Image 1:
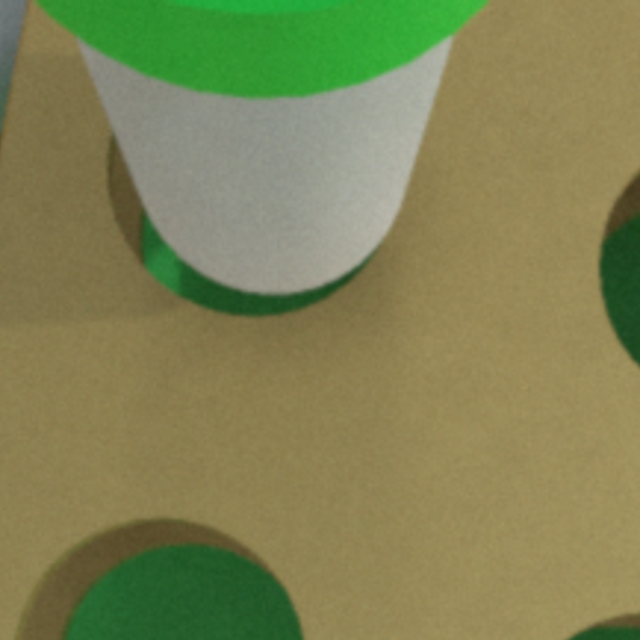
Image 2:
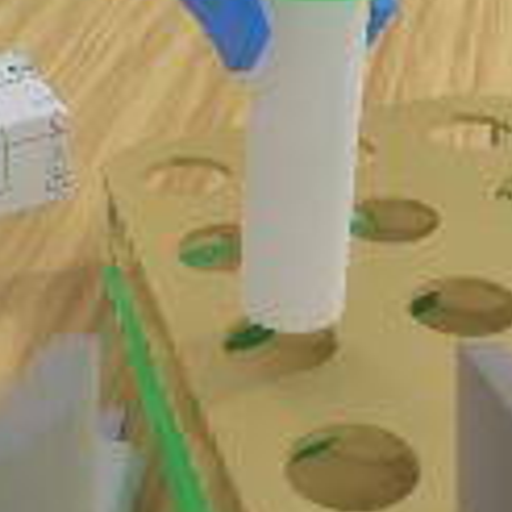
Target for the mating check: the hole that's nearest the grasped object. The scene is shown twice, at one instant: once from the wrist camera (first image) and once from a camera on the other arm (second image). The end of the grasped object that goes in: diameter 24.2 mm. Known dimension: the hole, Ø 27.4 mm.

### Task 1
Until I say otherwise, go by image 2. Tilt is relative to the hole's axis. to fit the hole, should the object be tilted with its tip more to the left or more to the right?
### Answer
right
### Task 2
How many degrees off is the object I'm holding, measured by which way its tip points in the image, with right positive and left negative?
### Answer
-5°
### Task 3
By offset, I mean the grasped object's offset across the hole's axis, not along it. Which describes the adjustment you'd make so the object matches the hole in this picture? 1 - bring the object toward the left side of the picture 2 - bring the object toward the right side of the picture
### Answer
1
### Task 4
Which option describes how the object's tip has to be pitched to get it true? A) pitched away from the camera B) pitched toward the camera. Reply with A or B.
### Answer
B
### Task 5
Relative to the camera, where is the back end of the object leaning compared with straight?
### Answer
Toward the camera
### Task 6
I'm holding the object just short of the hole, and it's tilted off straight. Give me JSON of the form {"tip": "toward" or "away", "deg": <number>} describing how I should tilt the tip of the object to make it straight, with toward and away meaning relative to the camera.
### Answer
{"tip": "toward", "deg": 3}
